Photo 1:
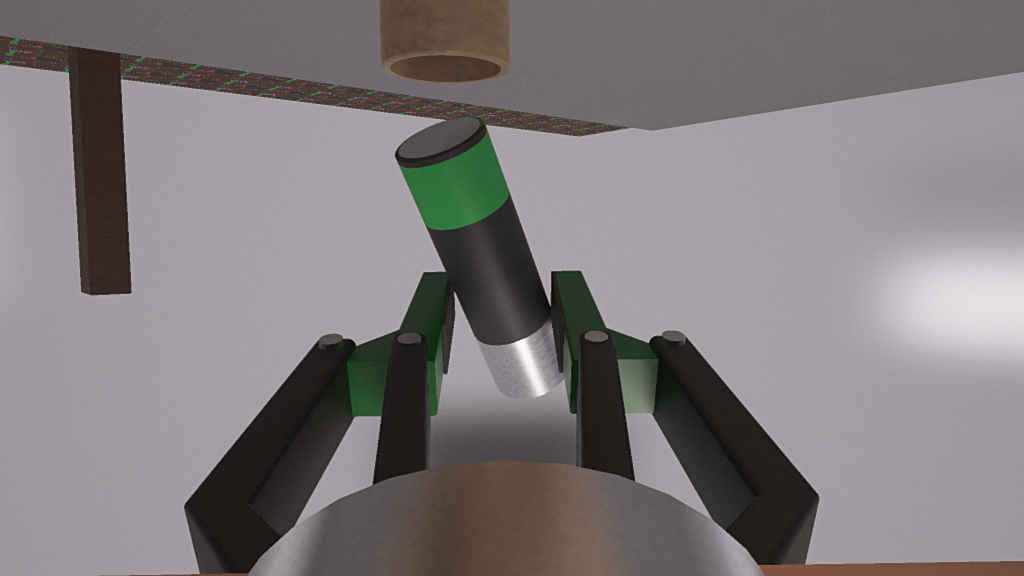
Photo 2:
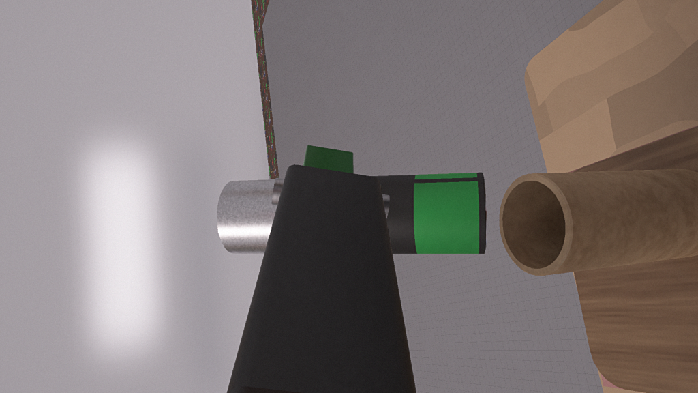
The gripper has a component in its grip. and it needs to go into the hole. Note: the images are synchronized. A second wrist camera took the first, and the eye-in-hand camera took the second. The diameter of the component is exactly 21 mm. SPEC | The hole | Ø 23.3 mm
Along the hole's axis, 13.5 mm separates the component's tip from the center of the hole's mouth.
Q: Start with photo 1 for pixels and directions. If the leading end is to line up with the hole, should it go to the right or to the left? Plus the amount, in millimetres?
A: right, 2 mm
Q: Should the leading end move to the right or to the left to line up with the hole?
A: right
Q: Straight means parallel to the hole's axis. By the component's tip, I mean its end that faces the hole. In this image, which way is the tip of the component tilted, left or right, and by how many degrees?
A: Left, 20 degrees
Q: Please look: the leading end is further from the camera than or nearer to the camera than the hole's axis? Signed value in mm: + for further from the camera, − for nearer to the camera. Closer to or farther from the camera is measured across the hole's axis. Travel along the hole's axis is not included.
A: 4
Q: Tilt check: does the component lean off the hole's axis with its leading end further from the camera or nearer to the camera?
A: nearer
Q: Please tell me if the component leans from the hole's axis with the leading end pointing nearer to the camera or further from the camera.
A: nearer
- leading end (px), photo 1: (438, 137)
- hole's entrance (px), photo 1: (446, 69)
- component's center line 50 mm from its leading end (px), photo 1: (510, 315)
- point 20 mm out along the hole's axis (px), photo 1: (447, 165)
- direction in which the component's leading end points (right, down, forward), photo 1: [-0.31, -0.79, -0.53]
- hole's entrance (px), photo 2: (531, 224)
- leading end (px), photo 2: (484, 213)
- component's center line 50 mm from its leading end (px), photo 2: (299, 216)
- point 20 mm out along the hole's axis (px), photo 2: (467, 229)
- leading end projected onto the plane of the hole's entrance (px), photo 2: (526, 210)
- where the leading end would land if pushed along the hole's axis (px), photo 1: (437, 73)
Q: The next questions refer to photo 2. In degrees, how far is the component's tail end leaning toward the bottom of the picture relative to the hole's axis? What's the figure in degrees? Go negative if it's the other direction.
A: -4
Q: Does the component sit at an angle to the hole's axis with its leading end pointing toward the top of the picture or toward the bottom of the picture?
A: down
